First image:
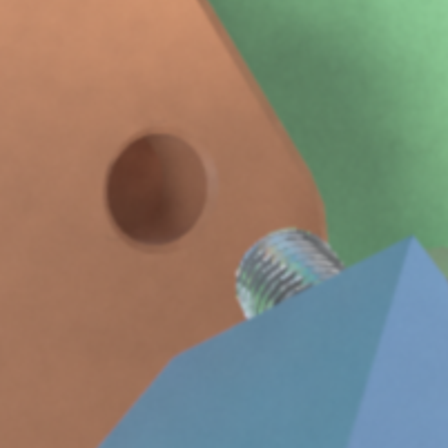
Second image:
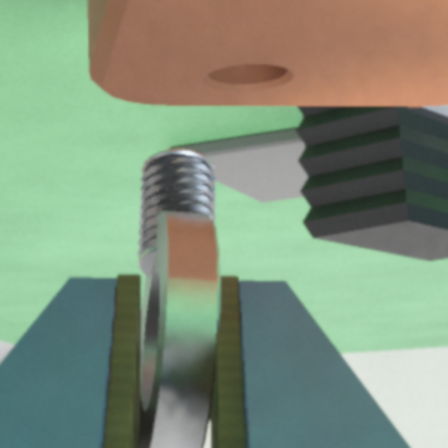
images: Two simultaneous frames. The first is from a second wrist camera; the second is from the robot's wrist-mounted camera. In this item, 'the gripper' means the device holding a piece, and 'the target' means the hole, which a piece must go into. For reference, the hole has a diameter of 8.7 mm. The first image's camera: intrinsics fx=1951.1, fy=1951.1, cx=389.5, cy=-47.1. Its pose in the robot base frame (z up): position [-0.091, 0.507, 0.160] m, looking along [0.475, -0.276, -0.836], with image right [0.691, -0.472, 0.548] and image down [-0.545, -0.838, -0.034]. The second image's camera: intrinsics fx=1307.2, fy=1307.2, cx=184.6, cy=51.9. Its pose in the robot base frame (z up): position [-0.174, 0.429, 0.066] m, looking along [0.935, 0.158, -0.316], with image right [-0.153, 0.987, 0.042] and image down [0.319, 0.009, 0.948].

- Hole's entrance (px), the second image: (248, 78)
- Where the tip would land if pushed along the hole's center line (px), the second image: (174, 80)
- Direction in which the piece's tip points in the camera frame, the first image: [-0.33, -0.24, 0.91]
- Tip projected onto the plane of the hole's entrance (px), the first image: (222, 263)
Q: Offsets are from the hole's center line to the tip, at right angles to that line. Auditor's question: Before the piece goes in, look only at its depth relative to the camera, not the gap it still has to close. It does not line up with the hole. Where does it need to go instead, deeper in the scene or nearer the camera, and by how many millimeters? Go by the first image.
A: Nearer the camera, 6 mm
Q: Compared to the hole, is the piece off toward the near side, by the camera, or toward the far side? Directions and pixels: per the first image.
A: Toward the far side, 6 mm.
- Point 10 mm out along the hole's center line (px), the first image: (223, 199)
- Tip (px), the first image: (284, 276)
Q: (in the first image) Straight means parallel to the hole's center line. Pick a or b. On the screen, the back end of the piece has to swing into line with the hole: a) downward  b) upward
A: b
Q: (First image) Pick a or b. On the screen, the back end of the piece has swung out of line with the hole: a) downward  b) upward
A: a
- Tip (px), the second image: (178, 167)
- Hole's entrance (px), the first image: (161, 189)
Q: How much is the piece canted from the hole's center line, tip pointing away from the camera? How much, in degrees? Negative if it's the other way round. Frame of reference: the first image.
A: 9
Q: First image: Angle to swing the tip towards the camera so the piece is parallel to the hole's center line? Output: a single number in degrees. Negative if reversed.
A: 9
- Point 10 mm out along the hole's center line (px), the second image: (253, 167)
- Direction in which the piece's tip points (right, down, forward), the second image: [0.01, -0.78, 0.63]
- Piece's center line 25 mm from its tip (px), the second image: (174, 388)
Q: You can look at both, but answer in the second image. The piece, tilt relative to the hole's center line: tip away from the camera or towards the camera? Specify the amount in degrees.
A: Away, 21°
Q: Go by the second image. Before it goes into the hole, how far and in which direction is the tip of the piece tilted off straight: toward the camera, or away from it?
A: 21° away from the camera
